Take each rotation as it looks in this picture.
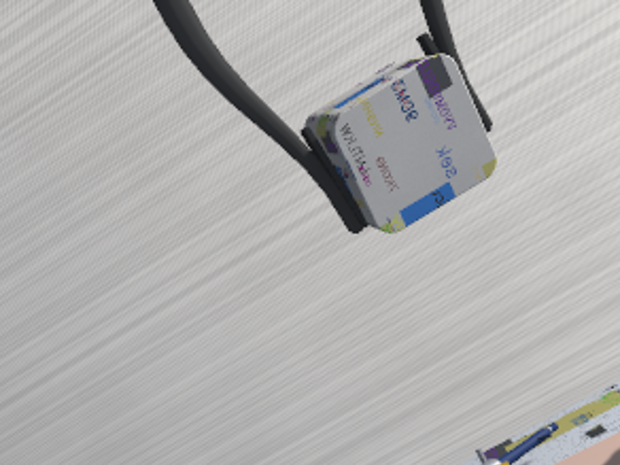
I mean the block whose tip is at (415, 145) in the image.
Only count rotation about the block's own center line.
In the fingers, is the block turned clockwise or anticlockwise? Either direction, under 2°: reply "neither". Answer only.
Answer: clockwise

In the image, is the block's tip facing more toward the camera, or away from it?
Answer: toward

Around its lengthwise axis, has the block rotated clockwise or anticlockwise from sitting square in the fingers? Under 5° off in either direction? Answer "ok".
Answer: clockwise
